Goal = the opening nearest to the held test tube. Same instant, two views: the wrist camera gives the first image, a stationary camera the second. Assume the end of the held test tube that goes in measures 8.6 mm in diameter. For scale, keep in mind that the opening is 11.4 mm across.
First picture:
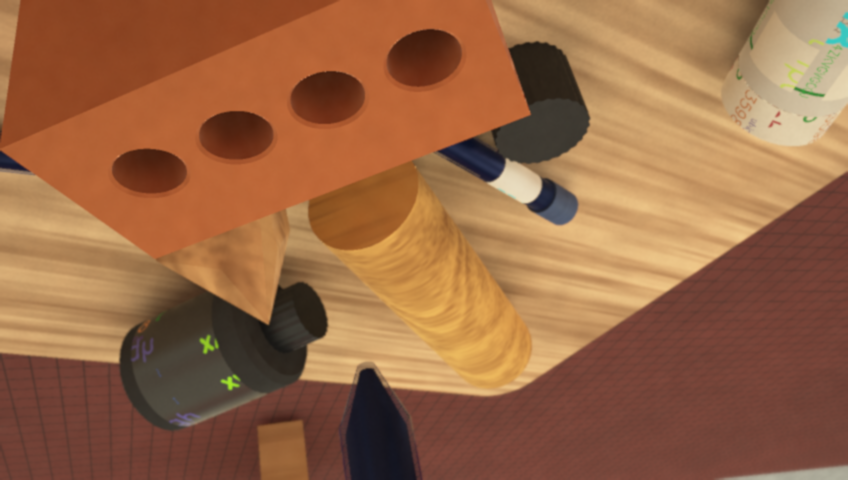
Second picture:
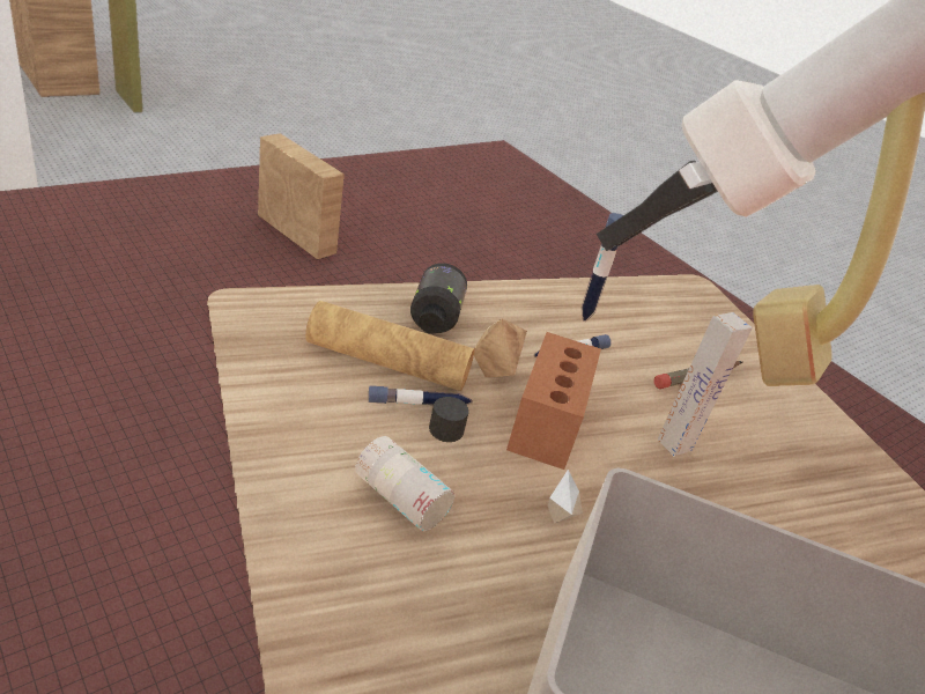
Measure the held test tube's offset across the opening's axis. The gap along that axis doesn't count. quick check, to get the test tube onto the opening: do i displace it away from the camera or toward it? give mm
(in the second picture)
toward the camera, 0.6 mm
